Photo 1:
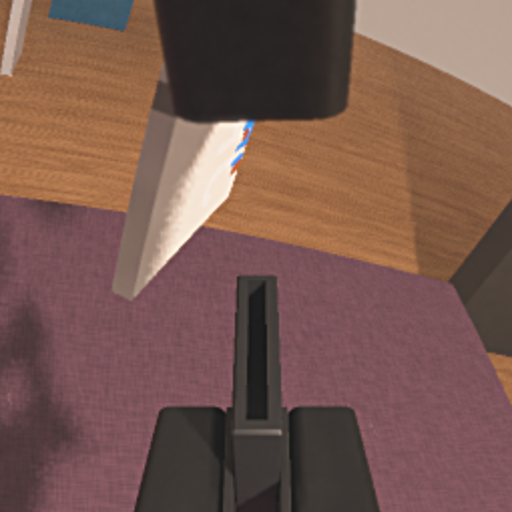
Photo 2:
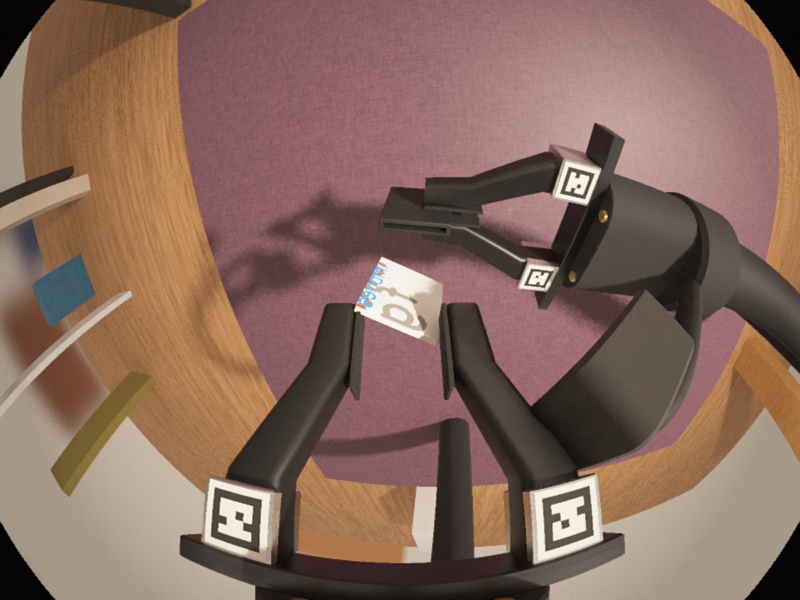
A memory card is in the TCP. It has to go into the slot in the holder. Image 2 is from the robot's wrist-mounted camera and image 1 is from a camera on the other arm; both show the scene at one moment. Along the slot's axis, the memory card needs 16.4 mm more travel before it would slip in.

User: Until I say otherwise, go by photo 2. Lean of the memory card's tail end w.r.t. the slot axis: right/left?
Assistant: left
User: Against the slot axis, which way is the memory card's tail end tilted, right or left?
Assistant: left
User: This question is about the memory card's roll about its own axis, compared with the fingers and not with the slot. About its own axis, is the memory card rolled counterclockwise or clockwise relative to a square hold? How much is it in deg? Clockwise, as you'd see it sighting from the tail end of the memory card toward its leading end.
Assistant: clockwise, 22°
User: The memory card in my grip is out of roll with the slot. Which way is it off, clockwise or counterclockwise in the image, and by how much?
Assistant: Clockwise, by 19°.
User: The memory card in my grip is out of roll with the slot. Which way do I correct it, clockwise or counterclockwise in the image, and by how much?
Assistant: Counterclockwise, by 19°.
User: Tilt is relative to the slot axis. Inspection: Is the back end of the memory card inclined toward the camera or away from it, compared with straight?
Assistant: The back end is inclined 18° toward the camera.
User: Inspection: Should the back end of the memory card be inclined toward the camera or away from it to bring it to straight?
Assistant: The back end should be inclined 18° away from the camera.
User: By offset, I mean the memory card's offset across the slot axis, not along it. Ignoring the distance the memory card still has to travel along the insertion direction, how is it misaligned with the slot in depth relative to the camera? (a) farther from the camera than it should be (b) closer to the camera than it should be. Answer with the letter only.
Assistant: a
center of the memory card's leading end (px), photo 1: (177,237)
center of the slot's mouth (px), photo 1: (257,342)
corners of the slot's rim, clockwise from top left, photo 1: (248,280), (265,280), (268,420), (245,420)
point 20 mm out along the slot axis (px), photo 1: (257,201)
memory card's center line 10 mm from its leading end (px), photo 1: (202,153)
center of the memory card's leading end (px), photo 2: (411,272)
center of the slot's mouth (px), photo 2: (414,227)
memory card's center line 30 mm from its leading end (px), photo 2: (397,321)
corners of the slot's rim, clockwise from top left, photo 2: (383,222), (446,228), (446,233), (383,227)
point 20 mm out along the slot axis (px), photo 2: (407,262)
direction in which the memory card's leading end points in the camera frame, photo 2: [0.16, -0.52, 0.84]
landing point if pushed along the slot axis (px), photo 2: (416,244)
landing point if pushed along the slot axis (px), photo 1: (190,348)
